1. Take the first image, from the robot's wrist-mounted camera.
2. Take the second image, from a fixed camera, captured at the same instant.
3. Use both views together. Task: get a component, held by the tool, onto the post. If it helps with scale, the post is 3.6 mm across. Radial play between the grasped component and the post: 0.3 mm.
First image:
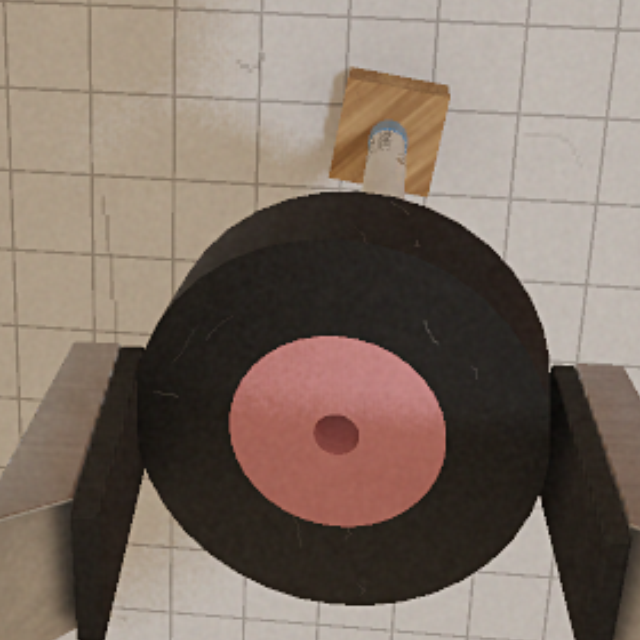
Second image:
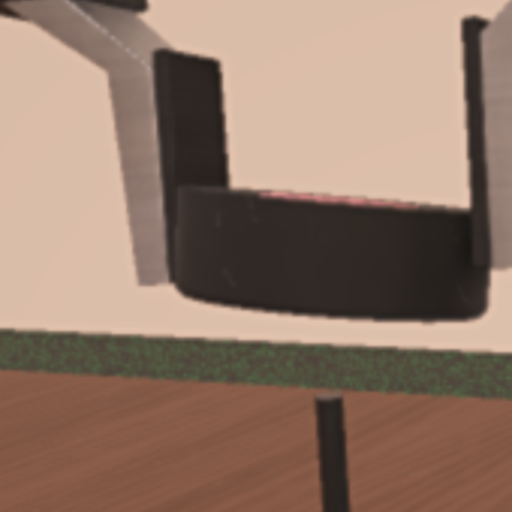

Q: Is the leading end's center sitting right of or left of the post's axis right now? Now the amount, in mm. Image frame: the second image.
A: Right, 1.3 mm
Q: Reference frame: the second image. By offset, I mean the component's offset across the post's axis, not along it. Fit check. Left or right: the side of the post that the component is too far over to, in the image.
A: Right
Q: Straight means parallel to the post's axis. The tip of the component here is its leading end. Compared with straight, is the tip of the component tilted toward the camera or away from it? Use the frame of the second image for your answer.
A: The tip is tilted 3° toward the camera.
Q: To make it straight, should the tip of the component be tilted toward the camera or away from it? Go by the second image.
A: The tip should be tilted 3° away from the camera.
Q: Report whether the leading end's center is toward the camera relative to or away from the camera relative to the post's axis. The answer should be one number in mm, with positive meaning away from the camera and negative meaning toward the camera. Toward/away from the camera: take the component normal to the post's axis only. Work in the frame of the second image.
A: 0.1
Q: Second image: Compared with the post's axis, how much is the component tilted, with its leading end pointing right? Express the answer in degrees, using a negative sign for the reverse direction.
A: -7
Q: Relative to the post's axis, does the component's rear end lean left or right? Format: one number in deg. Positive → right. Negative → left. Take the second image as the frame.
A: 7
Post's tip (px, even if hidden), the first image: (369, 327)
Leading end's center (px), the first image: (354, 370)
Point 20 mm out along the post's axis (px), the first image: (362, 399)
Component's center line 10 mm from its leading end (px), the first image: (340, 419)
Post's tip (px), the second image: (328, 395)
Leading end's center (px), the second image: (333, 305)
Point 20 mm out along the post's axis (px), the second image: (318, 234)
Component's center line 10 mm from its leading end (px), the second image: (337, 222)
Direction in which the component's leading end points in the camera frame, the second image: [-0.08, 0.97, 0.23]
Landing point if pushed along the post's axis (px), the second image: (338, 395)
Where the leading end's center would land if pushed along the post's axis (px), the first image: (359, 332)
